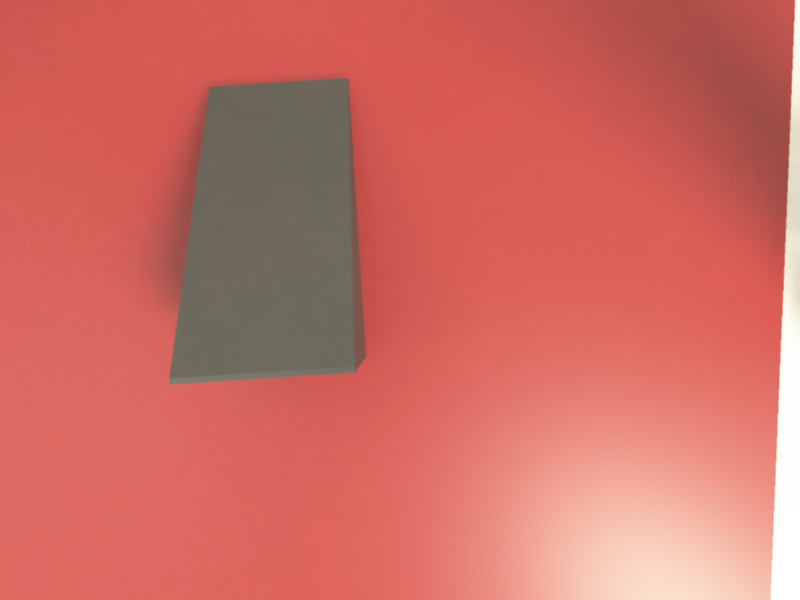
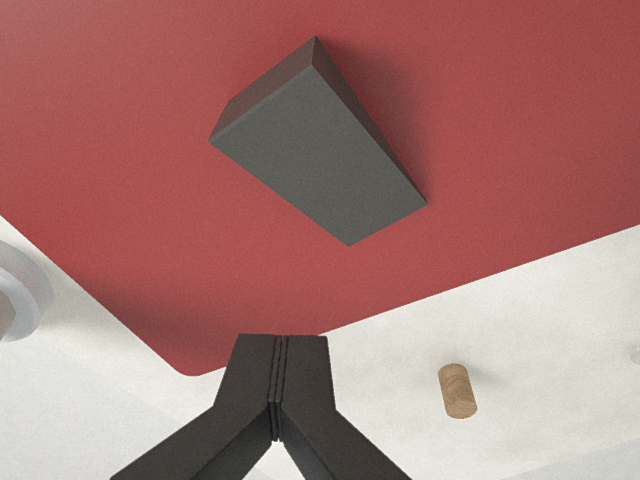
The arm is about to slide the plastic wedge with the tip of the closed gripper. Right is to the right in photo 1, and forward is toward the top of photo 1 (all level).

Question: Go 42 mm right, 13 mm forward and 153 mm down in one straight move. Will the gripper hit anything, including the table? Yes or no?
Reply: Yes
